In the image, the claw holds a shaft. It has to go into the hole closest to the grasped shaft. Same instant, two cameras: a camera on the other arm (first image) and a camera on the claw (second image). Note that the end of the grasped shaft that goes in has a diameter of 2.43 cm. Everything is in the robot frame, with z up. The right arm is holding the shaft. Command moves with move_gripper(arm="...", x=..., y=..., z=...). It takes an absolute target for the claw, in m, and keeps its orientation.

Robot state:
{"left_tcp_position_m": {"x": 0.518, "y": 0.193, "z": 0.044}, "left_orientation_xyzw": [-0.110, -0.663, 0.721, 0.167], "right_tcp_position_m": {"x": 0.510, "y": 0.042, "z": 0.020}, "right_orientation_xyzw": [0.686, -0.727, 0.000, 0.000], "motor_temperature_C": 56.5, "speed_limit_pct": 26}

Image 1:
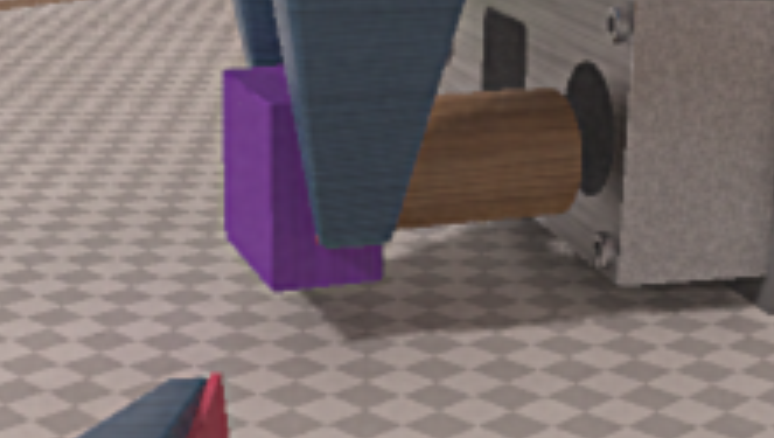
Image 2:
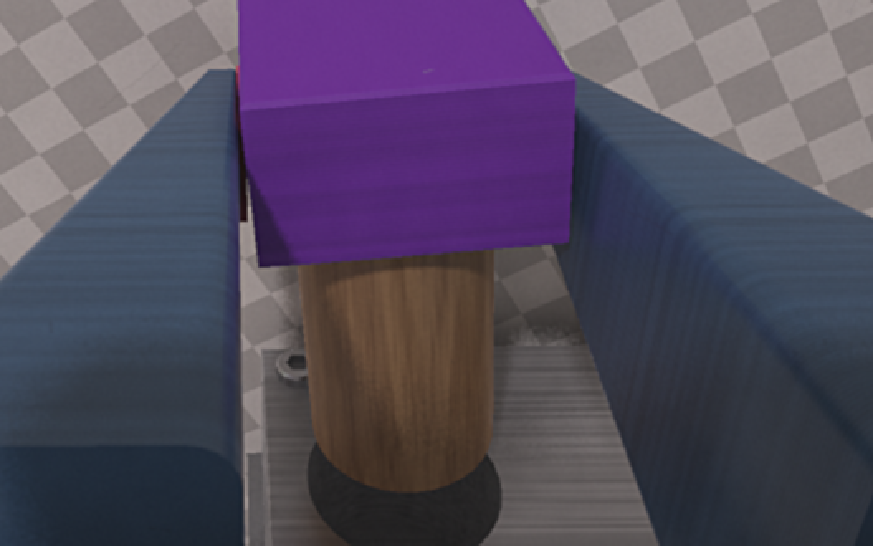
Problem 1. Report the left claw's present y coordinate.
0.193
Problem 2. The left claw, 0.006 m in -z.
move_gripper(arm="left", x=0.518, y=0.193, z=0.038)
